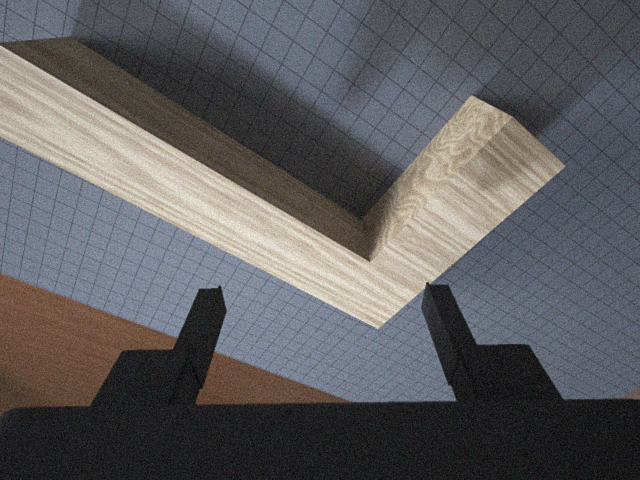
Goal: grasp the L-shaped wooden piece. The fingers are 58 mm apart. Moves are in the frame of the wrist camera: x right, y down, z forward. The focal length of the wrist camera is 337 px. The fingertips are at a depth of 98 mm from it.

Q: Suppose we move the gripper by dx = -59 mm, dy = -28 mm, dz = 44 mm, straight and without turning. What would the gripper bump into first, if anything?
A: The L-shaped wooden piece
